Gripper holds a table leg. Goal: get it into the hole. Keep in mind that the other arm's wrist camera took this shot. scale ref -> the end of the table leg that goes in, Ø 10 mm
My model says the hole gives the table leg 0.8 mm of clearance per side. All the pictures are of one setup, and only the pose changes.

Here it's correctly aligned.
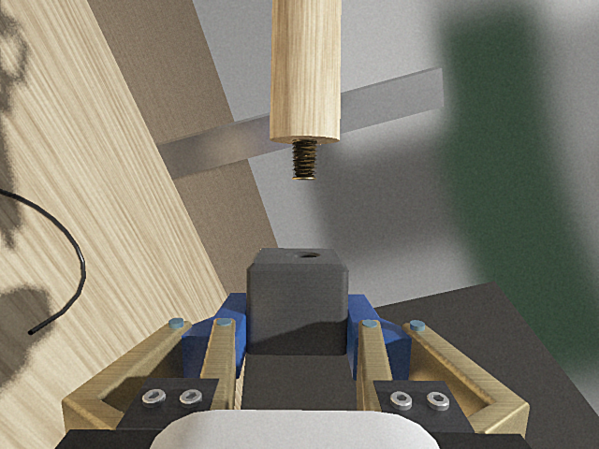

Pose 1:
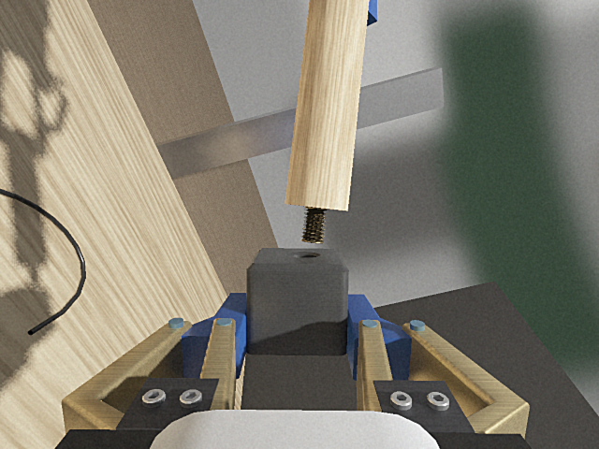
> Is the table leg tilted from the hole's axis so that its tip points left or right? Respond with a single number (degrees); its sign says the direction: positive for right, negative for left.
-5

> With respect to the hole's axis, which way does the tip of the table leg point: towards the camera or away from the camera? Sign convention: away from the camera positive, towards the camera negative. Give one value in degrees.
-3
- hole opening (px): x=303, y=254

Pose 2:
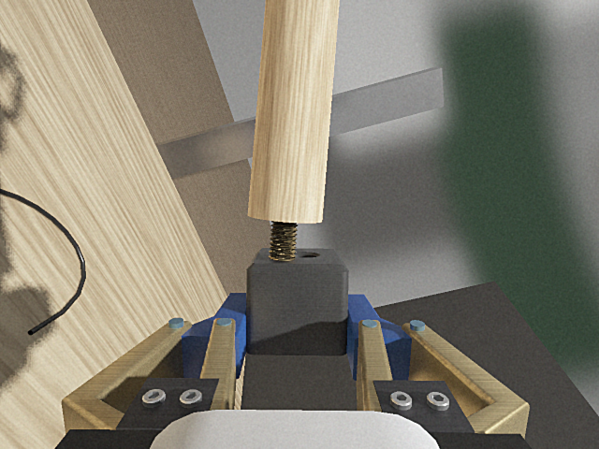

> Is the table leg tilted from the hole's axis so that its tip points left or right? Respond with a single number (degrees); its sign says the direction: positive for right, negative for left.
-4

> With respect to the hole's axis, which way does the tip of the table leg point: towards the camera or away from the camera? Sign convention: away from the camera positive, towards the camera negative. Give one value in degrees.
1
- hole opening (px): x=303, y=254

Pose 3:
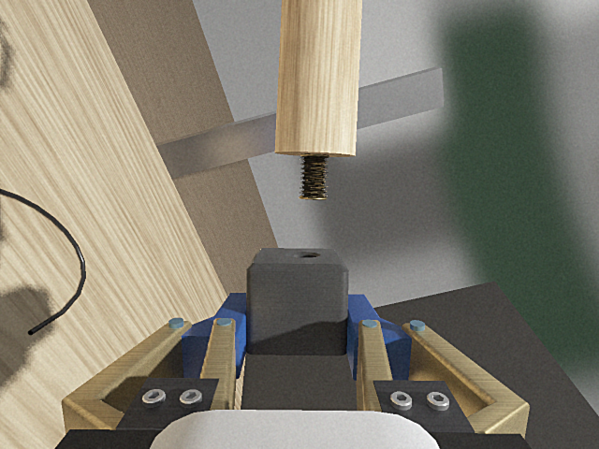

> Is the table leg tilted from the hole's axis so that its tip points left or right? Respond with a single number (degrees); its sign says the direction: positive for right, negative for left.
-2

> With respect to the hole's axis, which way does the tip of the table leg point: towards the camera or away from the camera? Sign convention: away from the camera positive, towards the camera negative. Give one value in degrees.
2
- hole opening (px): x=303, y=254

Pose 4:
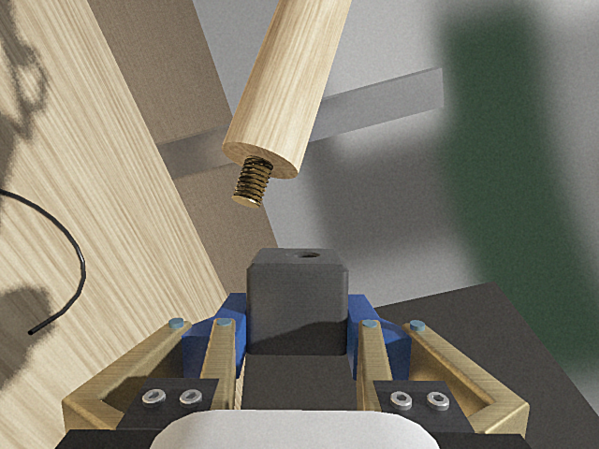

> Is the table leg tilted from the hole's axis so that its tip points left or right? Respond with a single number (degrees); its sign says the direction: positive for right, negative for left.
-17

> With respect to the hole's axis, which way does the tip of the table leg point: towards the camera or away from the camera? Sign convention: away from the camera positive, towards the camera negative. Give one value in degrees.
-16
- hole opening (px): x=303, y=254

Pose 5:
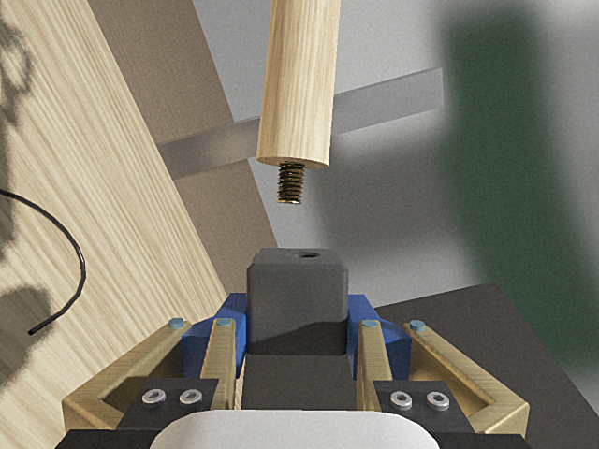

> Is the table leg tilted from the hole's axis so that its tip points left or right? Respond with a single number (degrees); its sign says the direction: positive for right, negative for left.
-4

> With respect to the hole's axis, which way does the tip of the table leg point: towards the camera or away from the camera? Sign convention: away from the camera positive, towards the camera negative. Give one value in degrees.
-5
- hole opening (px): x=303, y=254

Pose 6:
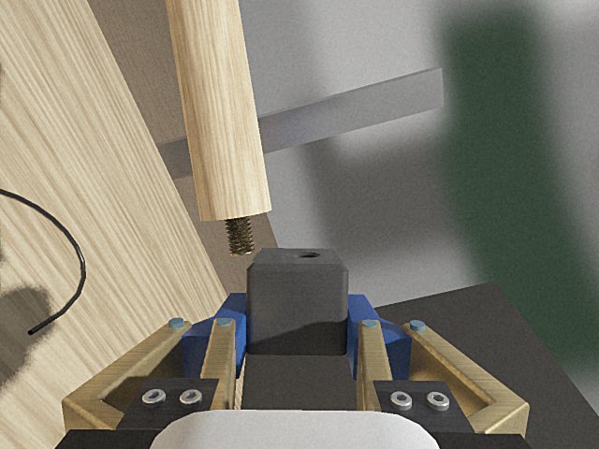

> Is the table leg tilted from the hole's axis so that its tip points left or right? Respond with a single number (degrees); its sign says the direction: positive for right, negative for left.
9

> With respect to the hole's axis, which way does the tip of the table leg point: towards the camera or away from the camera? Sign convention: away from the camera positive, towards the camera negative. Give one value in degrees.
2
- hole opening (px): x=303, y=254

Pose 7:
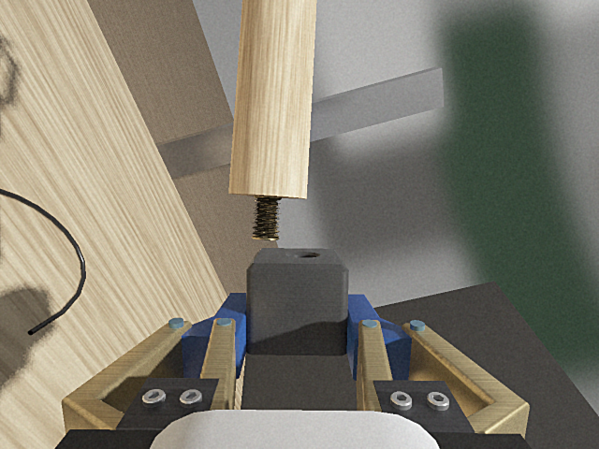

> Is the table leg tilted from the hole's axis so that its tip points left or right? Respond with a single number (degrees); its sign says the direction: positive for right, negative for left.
-3

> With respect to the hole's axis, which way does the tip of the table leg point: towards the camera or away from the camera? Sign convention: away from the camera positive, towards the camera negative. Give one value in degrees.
-3
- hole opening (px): x=303, y=254
